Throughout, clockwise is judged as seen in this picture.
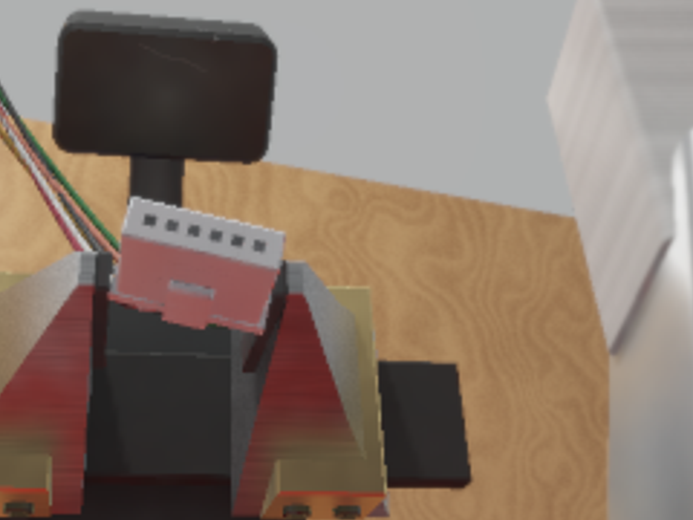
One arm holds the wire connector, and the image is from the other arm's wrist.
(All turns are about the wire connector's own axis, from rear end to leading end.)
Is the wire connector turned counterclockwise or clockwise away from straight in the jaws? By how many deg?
Clockwise, 11 degrees

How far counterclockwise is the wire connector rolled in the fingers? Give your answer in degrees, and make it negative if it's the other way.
-11
